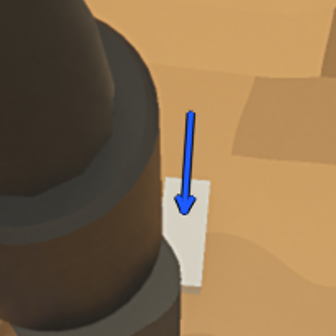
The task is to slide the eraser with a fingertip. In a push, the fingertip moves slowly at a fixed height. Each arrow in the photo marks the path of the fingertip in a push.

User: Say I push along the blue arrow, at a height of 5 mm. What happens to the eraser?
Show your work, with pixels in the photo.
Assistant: The push goes from (190, 113) to (184, 211).
In the photo, it goes mostly down.
The center of mass is at (182, 235).
The push's line passes through the center of mass.
Pushing down, through the center of mass, slides it with almost no turn.
Answer: It slides along with almost no turn.
